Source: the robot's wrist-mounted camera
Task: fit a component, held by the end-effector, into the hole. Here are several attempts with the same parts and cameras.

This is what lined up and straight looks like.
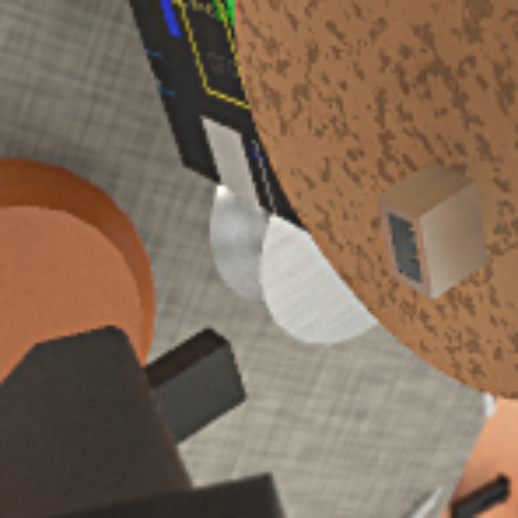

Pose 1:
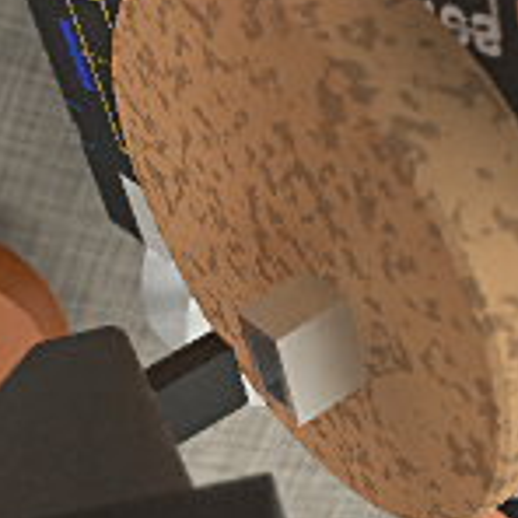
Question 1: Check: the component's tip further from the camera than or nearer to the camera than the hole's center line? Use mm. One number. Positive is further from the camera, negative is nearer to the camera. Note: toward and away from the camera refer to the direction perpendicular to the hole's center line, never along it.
4.1
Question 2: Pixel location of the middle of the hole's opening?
(268, 369)
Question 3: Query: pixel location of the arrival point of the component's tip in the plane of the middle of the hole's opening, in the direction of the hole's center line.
(246, 356)
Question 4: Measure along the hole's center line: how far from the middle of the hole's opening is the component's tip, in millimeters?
2.0 mm

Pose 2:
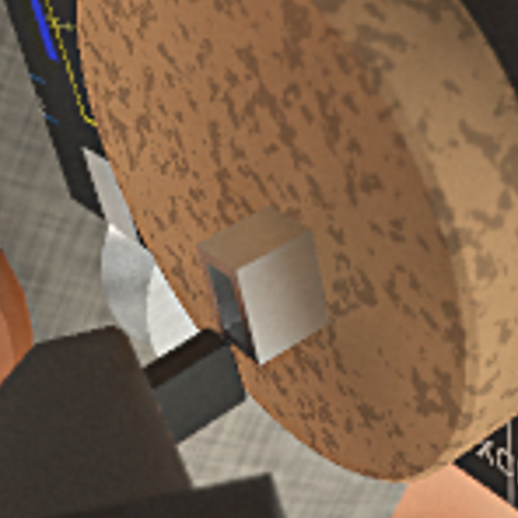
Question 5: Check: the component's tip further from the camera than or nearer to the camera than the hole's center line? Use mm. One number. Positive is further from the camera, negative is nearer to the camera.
7.8
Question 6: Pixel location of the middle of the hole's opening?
(227, 305)
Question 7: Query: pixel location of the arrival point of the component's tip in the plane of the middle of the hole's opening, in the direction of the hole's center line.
(231, 360)
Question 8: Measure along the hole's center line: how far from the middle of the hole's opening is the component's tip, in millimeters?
0.3 mm

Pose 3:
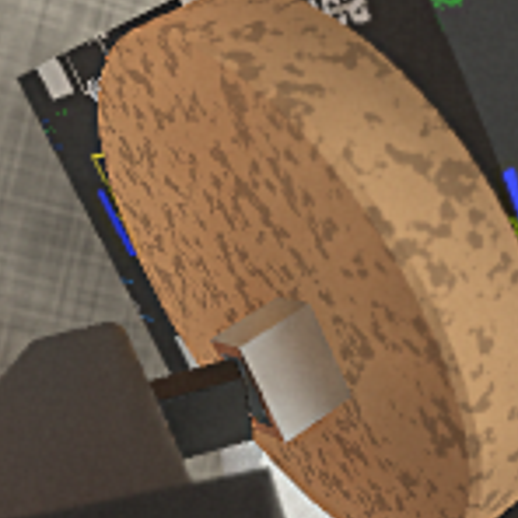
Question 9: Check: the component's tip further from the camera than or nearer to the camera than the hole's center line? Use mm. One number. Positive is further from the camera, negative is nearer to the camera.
-1.5
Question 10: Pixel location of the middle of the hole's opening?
(247, 390)
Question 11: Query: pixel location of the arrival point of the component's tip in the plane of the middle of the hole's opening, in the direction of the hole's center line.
(254, 392)
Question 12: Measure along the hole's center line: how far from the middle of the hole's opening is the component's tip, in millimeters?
1.2 mm

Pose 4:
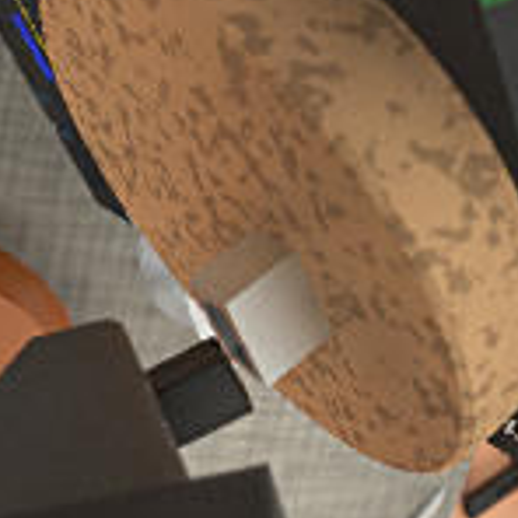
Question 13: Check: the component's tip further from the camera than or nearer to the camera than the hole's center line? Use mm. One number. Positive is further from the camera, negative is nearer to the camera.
-0.1
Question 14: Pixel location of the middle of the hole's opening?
(227, 334)
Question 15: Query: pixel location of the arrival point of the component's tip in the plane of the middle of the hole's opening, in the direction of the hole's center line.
(249, 361)
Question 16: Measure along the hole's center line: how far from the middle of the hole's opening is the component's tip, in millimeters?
2.0 mm
